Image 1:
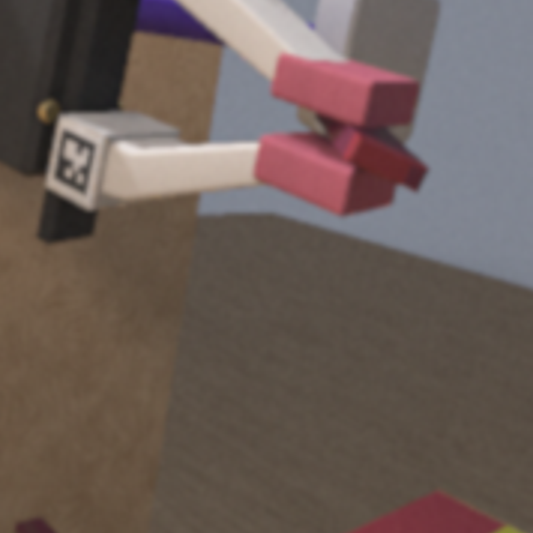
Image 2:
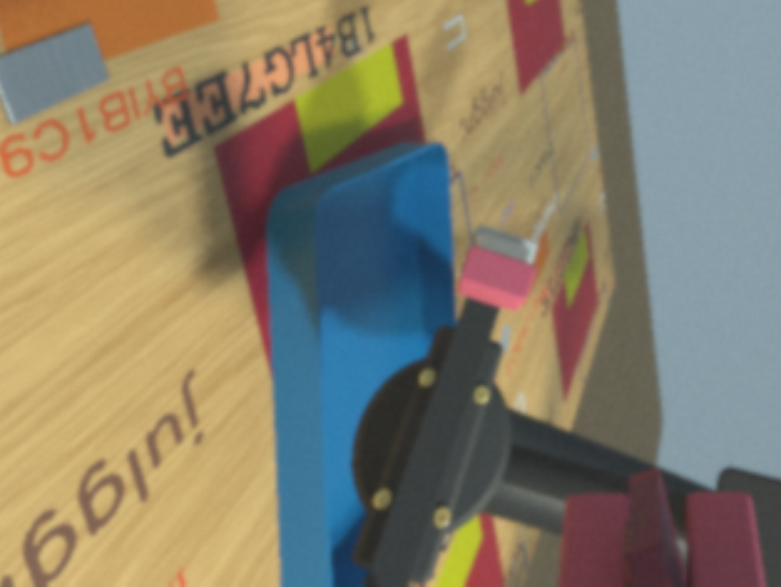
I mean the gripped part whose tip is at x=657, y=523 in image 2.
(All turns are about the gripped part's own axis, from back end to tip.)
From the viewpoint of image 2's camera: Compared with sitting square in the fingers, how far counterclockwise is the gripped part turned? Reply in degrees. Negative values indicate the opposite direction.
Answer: 15
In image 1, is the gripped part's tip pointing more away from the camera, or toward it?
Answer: toward
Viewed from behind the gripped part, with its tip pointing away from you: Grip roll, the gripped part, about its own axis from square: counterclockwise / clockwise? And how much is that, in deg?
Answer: counterclockwise, 15°
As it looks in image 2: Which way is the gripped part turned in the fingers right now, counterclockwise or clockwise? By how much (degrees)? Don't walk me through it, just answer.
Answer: counterclockwise, 15°
